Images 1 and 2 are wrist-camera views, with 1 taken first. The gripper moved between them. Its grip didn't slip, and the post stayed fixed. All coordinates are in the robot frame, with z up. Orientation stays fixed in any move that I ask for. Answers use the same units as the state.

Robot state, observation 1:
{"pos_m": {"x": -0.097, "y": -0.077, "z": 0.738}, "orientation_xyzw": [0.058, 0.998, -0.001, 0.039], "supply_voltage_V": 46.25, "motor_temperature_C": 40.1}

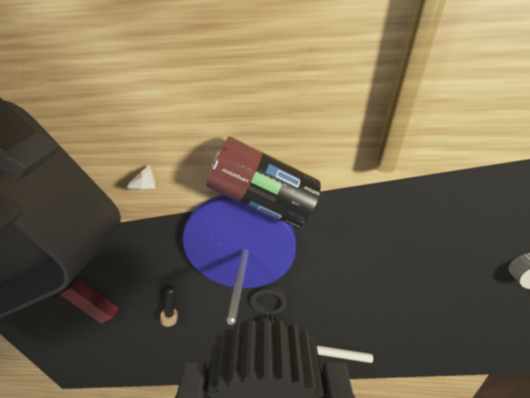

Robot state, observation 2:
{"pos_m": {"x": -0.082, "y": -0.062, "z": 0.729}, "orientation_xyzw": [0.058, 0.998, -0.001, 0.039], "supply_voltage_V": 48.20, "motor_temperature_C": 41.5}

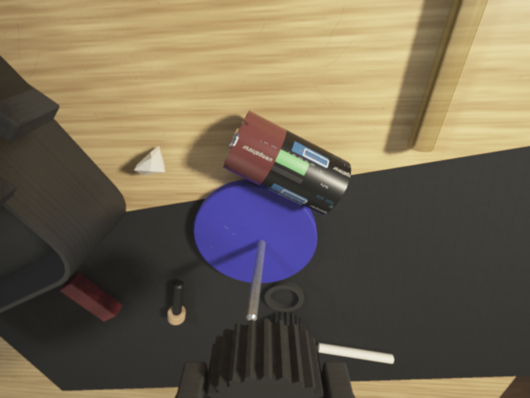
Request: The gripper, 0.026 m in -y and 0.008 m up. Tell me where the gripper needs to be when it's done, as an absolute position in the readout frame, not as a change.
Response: {"x": -0.082, "y": -0.088, "z": 0.737}

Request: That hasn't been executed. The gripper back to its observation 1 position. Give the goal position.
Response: {"x": -0.097, "y": -0.077, "z": 0.738}
